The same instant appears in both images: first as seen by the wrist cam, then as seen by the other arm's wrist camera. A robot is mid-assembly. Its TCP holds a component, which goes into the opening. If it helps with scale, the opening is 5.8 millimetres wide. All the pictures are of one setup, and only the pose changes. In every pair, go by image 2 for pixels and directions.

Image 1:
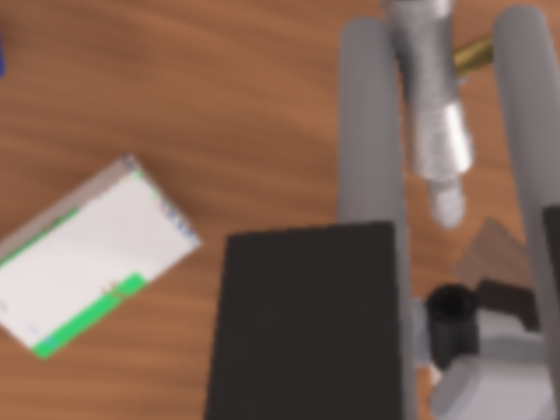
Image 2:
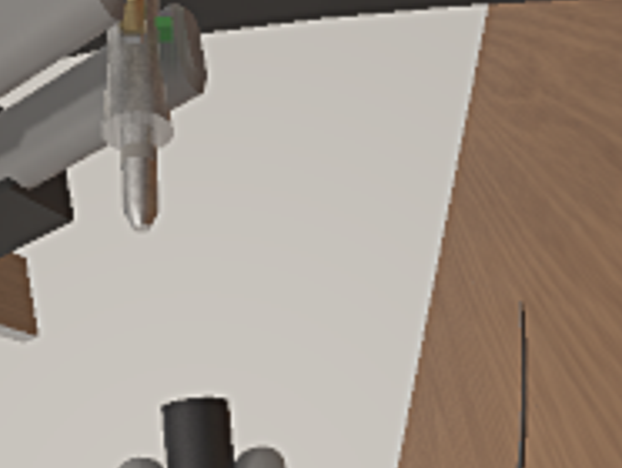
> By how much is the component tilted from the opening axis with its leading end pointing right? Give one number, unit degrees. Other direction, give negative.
-3
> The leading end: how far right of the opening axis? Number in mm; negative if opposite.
-5
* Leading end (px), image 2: [141, 228]

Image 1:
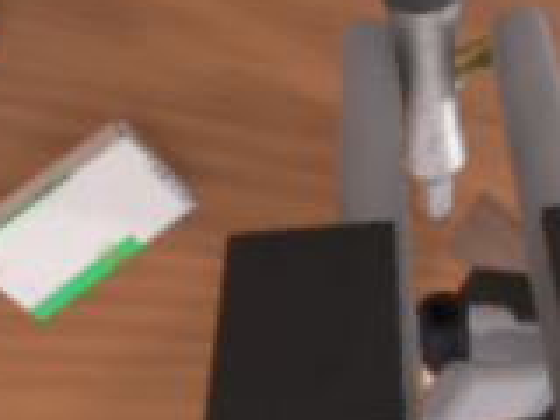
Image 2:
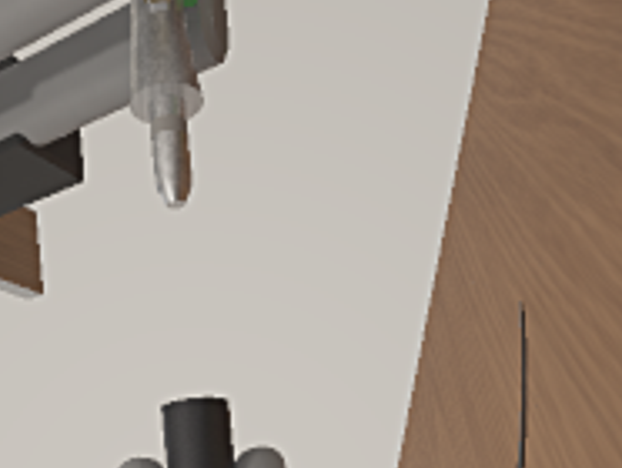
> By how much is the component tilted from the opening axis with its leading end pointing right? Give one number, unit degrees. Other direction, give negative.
0
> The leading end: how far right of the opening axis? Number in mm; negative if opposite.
0
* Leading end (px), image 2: [176, 204]

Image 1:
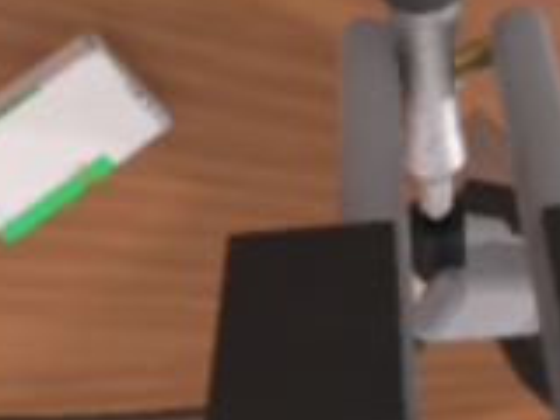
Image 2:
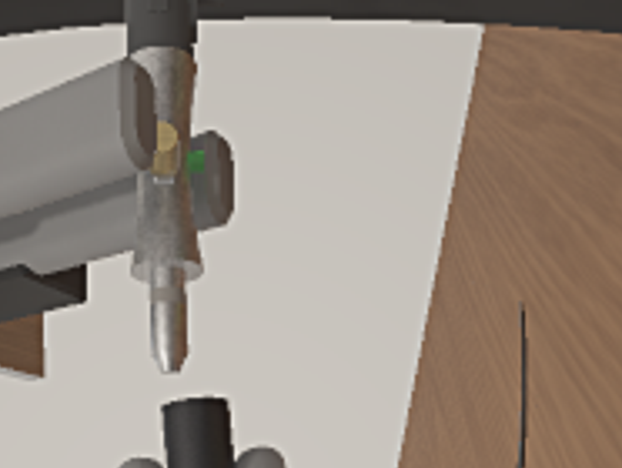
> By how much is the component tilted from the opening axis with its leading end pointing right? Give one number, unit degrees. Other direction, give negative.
-3
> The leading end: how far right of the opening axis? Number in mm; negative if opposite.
-3
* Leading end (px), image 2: [170, 372]

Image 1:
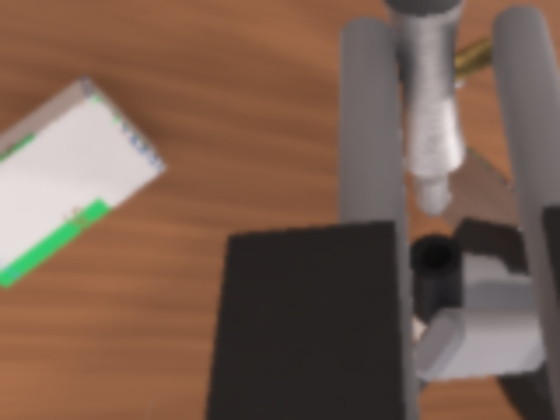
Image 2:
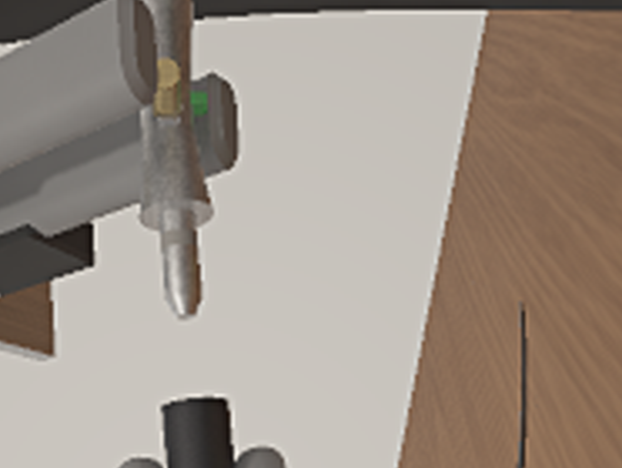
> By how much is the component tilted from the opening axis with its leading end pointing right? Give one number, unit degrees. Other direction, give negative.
0
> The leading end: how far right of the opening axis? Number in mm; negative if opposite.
0
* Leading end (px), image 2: [186, 317]

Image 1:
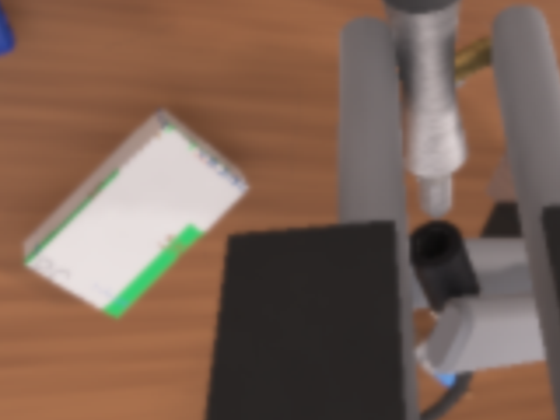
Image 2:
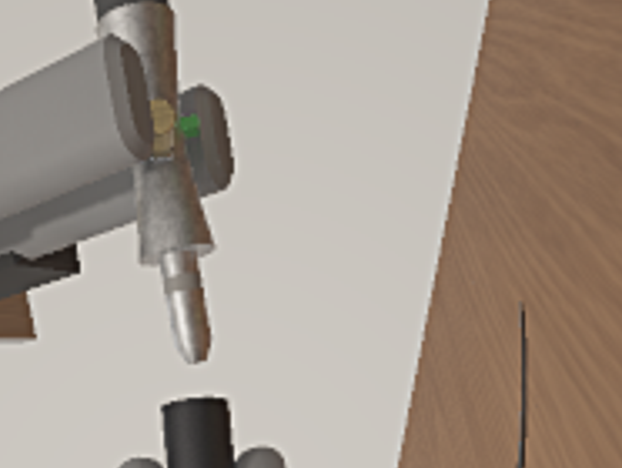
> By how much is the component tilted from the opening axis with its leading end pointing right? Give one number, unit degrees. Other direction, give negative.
5
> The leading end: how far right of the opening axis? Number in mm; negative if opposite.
1
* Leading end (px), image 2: [197, 363]

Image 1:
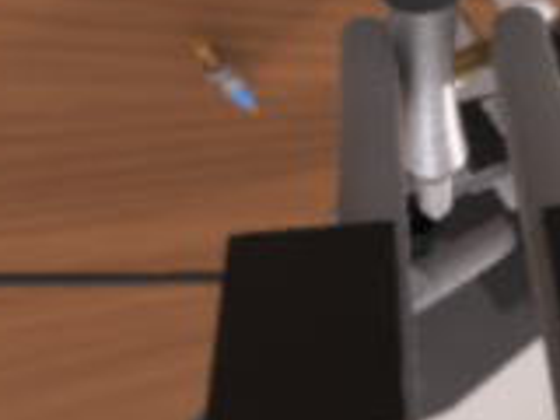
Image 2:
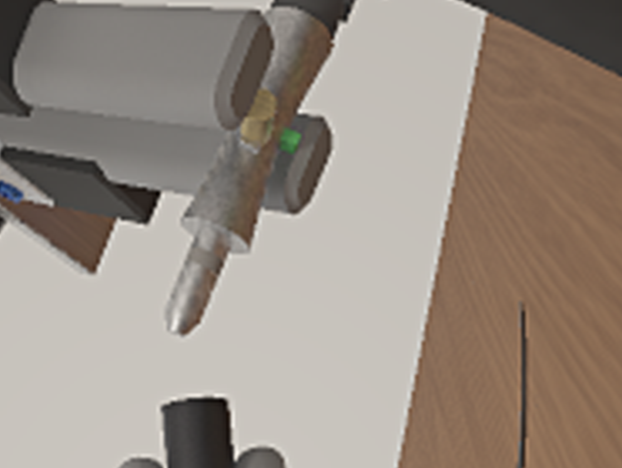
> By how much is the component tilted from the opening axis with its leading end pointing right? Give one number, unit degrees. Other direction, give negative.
-28
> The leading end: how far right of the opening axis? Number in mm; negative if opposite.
-2
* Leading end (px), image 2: [175, 333]
